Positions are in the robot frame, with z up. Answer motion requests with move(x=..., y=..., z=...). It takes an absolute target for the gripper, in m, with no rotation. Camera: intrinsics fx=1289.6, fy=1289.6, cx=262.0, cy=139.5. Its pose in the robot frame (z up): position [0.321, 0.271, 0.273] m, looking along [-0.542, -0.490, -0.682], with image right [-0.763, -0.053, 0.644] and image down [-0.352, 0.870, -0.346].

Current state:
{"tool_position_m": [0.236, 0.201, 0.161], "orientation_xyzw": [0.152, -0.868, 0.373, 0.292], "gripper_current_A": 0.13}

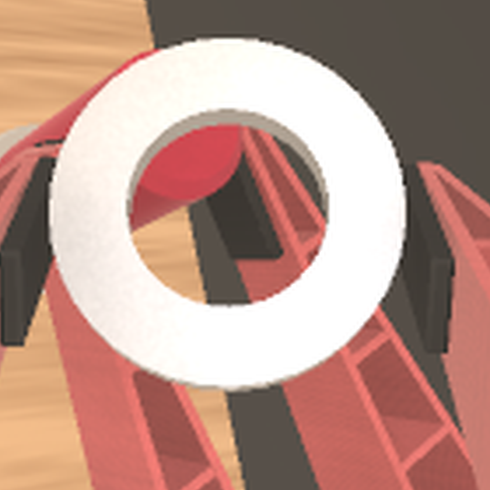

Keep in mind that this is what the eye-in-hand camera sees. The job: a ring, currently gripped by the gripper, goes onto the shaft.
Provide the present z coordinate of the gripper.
0.161 m
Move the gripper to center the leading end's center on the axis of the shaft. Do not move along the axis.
move(x=0.239, y=0.186, z=0.163)
